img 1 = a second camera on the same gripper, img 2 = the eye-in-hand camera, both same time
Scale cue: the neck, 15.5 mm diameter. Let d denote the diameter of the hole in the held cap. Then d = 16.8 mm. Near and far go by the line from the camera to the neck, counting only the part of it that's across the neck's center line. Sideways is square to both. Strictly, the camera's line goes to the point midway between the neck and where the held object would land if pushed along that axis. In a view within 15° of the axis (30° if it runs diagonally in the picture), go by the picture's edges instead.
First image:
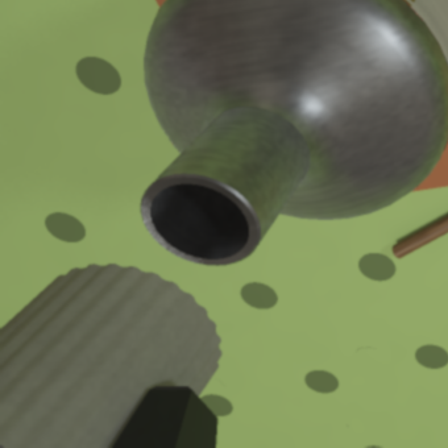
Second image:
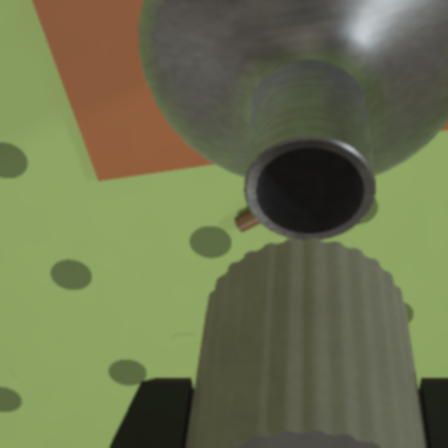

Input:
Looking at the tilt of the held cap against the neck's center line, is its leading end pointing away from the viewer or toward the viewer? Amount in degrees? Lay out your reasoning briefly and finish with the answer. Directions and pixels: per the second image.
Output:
If it were straight, the held cap would be seen about 47° from end-on
It's seen about 43° from end-on
Its rear end leans 47 - 43 = 4° toward the viewer, so its leading end points away from the viewer
Final answer: 4 deg away
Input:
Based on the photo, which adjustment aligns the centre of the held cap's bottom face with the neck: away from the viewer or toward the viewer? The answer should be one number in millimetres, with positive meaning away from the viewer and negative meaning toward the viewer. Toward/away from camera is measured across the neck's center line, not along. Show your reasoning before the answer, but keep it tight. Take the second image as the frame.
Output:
The second image: leading end at [306, 318], neck at [310, 191]
The first image: leading end at [131, 334], neck at [200, 222]
Let g be the gap along the axis, d the offset away from the second image's camera, and s the offset to the right in the second image
s ≈ -0.6 mm
In the second image it looks 12.8 mm out along the axis: 0.62 g + 0.78 d = 12.8
In the first image it looks 1.9 mm across the axis (right is positive): 0.69 d + 0.73 s = 1.9
Solving: g = 16.4 mm, d = 3.4 mm
Final answer: -3.4
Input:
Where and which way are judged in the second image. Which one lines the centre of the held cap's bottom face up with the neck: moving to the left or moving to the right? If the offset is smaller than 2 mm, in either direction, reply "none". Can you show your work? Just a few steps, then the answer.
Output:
Leading end at [306, 318], neck at [310, 191]
Gap along the axis ≈ 16.2 mm
Pushed straight on, it lands at [305, 214]
Its miss has a component of 4.9 px to the left
Scale that way ≈ 8.5 px/mm
Offset = 4.9 / 8.5 = 0.6 mm
Final answer: none
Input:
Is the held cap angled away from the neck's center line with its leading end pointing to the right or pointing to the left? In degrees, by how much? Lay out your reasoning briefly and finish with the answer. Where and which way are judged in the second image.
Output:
Leading end at [306, 318]
10 mm back along its center line: [306, 396]
If it were straight, that would be at [306, 401]
The difference has a component of 0.5 px to the left
At about 10.92 px/mm, that's 0.5 / 10.92 = 0.0 mm
Its rear end leans asin(0.0 / 10) = 0° that way
Final answer: 0 deg
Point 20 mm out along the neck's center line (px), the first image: [106, 338]
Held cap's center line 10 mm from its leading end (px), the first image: [72, 402]
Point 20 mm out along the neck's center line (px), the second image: [311, 322]
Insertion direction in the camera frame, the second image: [-0.01, -0.48, 0.88]
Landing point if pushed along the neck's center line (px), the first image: [203, 242]
